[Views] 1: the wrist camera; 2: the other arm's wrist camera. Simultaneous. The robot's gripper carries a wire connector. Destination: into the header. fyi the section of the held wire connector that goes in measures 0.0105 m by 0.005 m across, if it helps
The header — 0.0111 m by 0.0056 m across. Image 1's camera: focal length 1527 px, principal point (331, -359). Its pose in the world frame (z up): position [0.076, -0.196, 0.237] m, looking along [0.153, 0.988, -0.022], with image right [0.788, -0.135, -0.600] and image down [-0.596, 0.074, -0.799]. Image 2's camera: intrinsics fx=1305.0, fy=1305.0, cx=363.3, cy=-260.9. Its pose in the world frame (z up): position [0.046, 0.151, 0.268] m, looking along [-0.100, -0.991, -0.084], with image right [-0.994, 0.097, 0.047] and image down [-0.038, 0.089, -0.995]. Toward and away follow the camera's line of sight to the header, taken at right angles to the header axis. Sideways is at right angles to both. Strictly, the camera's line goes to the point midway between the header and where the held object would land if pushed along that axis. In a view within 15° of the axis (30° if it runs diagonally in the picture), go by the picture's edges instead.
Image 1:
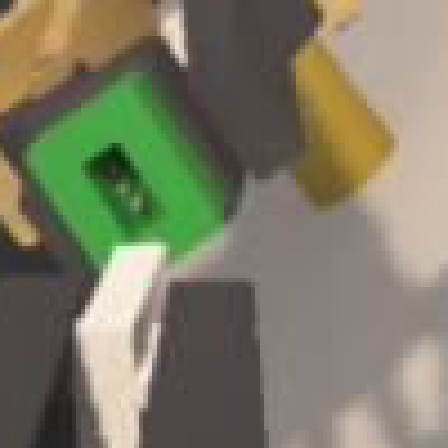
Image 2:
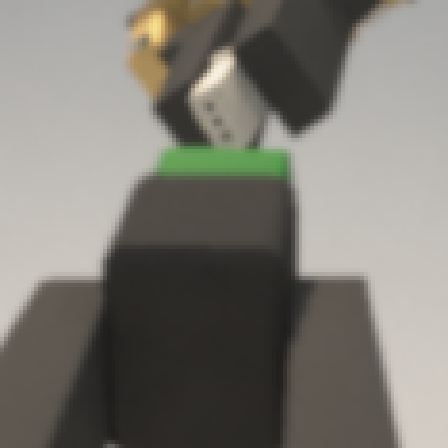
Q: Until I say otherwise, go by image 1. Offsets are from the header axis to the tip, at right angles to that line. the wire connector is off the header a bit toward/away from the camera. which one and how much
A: toward, 4 mm

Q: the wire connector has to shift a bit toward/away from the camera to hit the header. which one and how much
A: away, 4 mm

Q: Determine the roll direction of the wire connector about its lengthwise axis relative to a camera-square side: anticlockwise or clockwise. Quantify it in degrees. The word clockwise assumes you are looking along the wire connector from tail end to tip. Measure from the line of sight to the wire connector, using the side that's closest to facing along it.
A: anticlockwise, 25°

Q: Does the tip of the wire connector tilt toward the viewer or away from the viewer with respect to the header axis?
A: toward

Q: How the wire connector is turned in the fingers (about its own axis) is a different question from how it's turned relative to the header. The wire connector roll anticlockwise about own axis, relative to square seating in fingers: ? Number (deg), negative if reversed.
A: 6

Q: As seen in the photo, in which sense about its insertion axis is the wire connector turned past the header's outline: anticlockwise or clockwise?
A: clockwise

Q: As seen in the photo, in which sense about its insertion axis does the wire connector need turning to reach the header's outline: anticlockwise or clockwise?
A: anticlockwise
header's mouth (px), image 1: (123, 190)
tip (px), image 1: (144, 295)
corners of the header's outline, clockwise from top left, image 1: (79, 165), (117, 139), (167, 216), (130, 242)
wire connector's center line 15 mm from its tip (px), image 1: (112, 379)
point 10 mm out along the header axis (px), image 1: (110, 216)
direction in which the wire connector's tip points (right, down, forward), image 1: [0.07, -0.07, 1.00]
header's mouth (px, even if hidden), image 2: (227, 230)
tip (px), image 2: (217, 121)
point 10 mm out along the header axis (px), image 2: (238, 189)
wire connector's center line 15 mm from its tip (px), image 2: (242, 87)
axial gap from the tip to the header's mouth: 37 mm
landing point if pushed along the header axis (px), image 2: (173, 257)
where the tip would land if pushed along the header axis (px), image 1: (185, 184)
